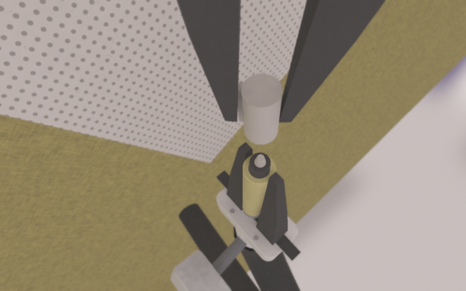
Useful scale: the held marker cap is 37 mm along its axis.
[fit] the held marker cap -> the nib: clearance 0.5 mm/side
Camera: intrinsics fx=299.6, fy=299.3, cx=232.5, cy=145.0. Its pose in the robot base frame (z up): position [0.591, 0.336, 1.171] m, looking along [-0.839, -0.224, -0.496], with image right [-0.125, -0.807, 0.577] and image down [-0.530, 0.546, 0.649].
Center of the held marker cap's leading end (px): (260, 129)
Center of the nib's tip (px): (260, 157)
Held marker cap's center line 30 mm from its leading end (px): (261, 98)
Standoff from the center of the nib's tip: 8.4 mm
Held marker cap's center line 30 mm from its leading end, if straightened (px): (264, 99)
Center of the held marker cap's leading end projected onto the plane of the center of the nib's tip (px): (260, 136)
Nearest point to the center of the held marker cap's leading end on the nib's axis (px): (261, 151)

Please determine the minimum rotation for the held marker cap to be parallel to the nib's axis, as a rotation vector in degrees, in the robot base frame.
[0, -3, -1]

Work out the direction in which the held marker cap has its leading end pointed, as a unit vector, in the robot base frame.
[-0.99, -0.02, -0.12]

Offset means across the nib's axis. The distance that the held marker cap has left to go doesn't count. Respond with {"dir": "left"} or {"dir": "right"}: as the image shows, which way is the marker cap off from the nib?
{"dir": "left"}

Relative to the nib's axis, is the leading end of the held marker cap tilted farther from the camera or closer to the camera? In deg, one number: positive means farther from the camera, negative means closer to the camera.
-1

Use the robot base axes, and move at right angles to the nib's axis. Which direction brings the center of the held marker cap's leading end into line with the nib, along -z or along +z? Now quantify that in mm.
+z, 10.3 mm

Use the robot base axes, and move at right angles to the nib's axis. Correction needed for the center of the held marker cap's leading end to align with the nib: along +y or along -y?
+y

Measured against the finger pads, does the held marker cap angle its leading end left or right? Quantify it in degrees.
Right, 4°

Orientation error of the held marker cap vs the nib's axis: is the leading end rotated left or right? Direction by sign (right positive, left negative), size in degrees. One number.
3

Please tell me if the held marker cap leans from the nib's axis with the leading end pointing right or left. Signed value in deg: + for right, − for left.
3

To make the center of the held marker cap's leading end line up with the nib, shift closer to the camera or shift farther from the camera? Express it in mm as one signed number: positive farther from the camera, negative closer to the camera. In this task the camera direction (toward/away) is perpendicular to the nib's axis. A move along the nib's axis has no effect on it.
-12.9
